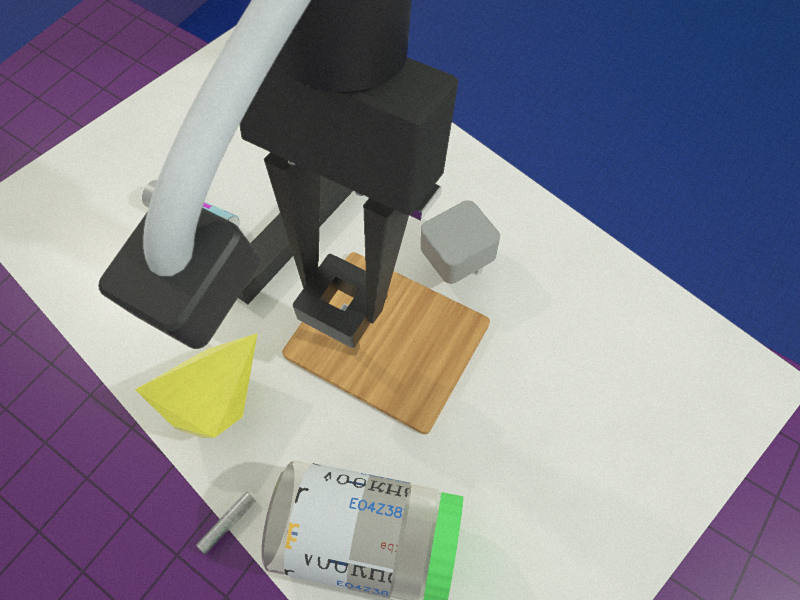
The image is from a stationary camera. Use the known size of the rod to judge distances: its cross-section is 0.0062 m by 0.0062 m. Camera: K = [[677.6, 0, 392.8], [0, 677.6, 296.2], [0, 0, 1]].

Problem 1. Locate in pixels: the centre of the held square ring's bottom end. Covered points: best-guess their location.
(342, 306)
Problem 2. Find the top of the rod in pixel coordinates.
(345, 308)
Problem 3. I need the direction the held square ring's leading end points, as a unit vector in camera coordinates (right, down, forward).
[0.02, 0.46, 0.89]
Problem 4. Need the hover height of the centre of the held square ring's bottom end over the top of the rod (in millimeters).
0.3
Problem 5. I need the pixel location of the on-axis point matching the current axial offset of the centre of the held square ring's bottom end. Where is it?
(345, 308)
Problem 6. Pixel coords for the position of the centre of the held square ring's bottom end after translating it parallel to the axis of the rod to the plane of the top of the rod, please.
(342, 306)
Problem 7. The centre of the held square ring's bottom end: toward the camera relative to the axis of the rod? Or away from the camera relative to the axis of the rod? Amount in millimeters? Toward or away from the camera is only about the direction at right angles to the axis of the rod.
1.3 mm away
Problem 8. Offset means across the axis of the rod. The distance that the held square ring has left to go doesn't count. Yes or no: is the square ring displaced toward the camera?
No
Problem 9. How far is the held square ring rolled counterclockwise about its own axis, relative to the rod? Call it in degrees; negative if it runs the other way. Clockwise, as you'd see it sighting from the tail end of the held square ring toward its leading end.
0
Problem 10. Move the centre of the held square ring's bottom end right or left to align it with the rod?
right
